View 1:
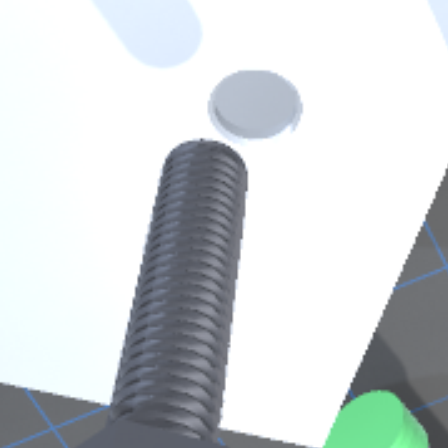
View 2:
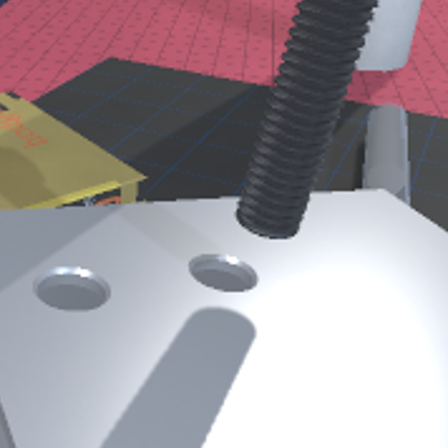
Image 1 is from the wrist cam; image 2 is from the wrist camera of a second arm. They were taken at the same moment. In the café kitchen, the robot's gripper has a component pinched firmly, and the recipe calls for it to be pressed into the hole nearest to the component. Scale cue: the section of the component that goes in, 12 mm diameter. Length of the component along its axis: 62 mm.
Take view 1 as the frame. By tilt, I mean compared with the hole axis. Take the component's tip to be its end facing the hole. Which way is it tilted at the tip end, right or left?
right
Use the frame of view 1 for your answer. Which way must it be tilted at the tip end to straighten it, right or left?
left
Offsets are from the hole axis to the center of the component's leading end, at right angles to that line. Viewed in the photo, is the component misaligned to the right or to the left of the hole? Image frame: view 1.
Left
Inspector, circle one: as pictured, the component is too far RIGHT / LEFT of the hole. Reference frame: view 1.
Left
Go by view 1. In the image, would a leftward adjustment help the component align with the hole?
No
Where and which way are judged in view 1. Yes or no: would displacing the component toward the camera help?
Yes
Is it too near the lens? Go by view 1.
No
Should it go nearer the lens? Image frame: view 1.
Yes
